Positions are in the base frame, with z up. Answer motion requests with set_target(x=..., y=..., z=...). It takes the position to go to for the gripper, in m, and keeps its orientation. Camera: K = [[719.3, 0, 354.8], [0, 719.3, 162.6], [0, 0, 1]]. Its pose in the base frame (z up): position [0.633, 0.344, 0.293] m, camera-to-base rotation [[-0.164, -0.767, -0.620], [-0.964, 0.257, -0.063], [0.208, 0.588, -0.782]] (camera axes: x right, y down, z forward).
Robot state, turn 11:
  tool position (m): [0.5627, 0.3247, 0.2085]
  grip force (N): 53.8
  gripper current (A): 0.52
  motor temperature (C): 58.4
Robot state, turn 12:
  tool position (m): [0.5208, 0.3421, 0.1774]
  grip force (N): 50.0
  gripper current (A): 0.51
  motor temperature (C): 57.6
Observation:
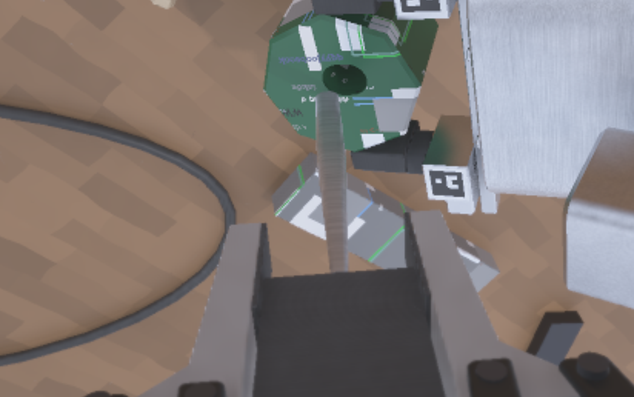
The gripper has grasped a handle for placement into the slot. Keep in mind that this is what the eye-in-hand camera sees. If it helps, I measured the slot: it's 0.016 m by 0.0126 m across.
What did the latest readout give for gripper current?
0.51 A

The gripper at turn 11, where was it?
[0.5627, 0.3247, 0.2085]

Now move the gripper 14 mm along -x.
set_target(x=0.5068, y=0.3421, z=0.1774)
